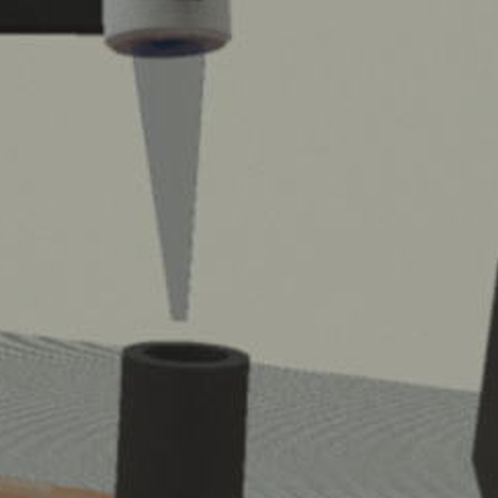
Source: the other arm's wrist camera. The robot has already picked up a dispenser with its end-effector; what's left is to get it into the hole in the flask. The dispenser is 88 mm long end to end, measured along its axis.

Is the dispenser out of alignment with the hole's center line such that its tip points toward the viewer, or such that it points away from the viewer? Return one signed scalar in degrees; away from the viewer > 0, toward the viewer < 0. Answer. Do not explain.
-14
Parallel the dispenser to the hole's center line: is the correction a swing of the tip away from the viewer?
yes
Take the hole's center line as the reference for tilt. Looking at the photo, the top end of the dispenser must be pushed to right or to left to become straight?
right
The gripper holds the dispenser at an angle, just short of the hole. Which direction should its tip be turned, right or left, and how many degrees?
Left, 5 degrees
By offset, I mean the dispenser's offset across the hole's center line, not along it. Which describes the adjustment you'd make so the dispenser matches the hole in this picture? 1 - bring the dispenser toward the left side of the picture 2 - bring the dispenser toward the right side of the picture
2
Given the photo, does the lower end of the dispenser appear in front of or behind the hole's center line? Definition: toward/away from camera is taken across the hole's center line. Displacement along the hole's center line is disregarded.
in front
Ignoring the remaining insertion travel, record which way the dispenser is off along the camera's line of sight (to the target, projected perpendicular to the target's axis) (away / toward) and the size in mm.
Toward, 6.3 mm
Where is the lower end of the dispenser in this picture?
(179, 320)
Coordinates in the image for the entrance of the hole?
(185, 353)
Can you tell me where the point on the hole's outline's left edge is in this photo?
(142, 351)
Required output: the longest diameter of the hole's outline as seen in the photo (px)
87 px
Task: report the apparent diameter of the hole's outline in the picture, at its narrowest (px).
18 px
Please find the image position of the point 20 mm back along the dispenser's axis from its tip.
(173, 175)
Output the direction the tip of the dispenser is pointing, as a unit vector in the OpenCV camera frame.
[0.04, 0.96, -0.26]
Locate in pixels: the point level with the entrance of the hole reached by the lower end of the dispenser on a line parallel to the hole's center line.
(177, 362)
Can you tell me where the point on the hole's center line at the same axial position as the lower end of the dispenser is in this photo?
(187, 312)
